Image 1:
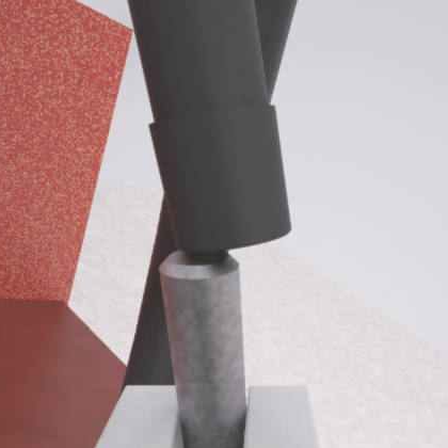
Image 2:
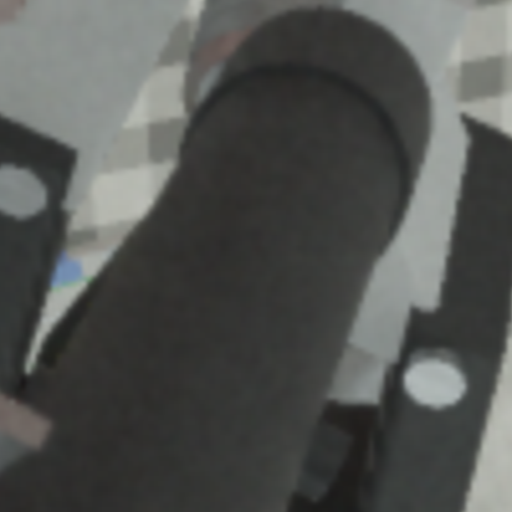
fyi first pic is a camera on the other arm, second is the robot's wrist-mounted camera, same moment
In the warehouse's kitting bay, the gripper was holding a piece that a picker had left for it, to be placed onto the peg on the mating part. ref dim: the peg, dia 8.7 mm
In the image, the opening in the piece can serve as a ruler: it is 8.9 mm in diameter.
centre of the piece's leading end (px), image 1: x=234, y=240
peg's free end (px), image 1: x=198, y=256
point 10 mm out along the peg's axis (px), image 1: x=189, y=155
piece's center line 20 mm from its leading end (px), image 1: x=195, y=22
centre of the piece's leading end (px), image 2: x=324, y=113
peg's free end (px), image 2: x=253, y=104
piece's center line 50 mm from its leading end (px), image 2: x=150, y=476
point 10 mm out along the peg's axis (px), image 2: x=238, y=183
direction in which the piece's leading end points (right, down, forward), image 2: [0.15, -0.44, 0.89]
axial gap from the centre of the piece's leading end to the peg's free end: 1.2 mm
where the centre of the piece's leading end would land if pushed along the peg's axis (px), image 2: x=325, y=104
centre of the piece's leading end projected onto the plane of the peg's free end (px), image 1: x=235, y=250

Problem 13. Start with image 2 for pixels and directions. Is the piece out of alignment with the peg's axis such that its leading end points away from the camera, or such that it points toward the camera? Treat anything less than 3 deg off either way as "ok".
away

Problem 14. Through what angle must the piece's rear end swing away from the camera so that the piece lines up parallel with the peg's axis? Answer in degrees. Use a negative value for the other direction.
8

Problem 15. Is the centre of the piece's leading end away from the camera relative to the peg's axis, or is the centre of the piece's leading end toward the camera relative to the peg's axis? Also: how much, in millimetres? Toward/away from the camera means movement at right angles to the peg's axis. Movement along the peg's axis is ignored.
toward, 0.8 mm

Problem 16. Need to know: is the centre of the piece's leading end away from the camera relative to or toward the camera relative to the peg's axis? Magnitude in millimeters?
toward, 0.8 mm

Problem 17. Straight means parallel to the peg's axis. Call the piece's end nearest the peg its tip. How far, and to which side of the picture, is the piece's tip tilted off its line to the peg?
6° to the right

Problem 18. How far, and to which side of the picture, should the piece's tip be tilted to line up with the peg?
6° to the left

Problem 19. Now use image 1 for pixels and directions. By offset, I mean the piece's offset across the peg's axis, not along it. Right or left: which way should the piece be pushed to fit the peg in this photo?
It should be pushed to the left.

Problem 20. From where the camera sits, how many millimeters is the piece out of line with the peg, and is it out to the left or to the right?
4.0 mm, to the right
